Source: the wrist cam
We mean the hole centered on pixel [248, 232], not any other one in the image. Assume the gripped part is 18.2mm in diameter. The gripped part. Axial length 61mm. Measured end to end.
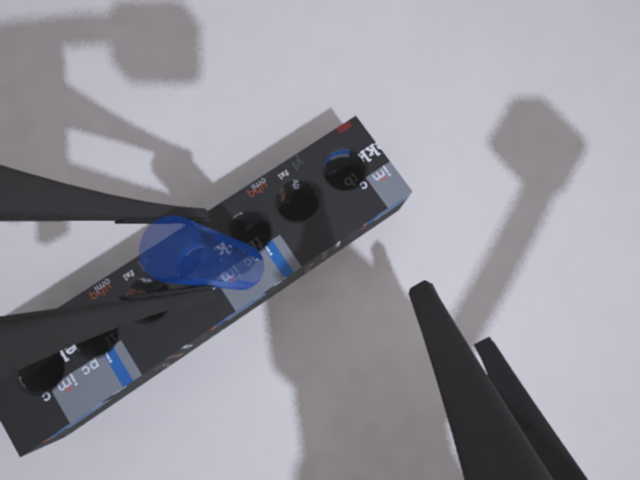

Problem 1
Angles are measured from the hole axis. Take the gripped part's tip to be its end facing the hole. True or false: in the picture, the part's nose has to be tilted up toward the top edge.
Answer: False
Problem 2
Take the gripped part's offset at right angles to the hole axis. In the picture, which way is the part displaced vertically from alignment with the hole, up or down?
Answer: Down
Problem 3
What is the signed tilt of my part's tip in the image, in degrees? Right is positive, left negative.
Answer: 9°
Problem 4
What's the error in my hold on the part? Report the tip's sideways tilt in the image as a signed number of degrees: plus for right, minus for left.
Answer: 9°
